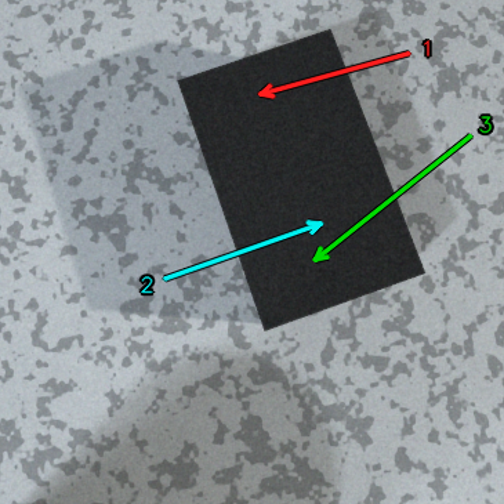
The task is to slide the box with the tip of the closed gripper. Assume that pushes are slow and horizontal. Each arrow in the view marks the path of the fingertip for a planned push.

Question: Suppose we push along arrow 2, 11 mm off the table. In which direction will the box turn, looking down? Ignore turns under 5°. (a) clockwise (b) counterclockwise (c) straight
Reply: b
